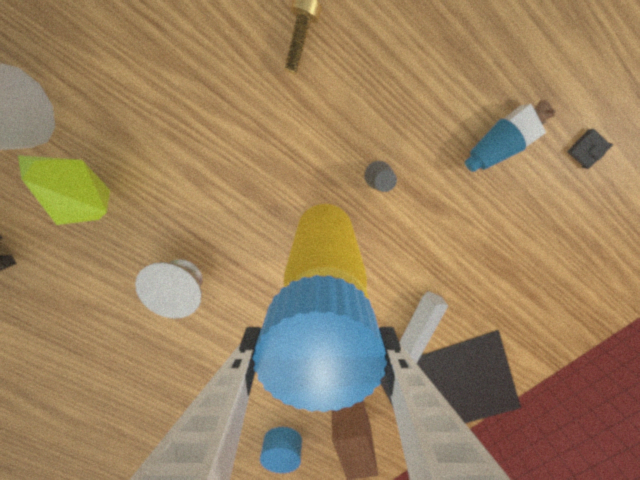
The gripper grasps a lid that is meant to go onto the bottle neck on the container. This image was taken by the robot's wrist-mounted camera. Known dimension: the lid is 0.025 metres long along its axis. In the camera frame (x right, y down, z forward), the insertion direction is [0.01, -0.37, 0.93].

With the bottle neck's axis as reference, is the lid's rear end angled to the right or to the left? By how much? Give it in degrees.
0°
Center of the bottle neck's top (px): (325, 307)
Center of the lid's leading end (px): (320, 322)
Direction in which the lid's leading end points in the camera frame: [0.01, -0.38, 0.93]
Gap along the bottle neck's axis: 12.1 mm
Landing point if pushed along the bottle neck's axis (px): (320, 306)
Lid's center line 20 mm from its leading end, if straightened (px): (319, 356)
